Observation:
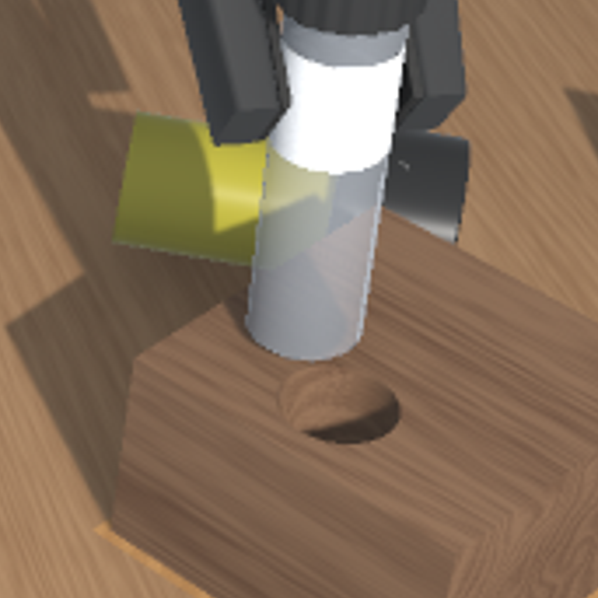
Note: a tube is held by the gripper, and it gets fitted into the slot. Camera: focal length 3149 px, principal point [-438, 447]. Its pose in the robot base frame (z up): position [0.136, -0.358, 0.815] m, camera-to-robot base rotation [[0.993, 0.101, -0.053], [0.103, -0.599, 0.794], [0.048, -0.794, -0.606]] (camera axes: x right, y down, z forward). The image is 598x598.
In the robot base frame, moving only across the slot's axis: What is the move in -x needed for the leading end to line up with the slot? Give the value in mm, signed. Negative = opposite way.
-5
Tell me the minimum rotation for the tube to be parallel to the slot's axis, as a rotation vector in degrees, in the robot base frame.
[-1, 2, 0]
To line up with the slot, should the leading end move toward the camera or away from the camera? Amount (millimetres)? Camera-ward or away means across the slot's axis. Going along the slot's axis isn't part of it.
15 mm toward
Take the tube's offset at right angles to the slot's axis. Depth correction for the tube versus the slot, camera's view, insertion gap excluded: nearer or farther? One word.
nearer
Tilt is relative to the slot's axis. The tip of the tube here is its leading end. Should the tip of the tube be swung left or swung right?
It should be swung left.
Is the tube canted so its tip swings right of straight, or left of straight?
Right
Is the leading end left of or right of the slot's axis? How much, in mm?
8 mm left
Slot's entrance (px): [338, 404]
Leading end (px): [303, 328]
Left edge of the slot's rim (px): [276, 393]
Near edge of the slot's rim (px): [331, 442]
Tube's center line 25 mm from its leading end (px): [320, 206]
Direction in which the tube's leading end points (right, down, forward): [0.05, 0.76, 0.65]
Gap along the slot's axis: 2 mm
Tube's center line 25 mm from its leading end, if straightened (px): [325, 205]
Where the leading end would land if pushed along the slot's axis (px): [301, 340]
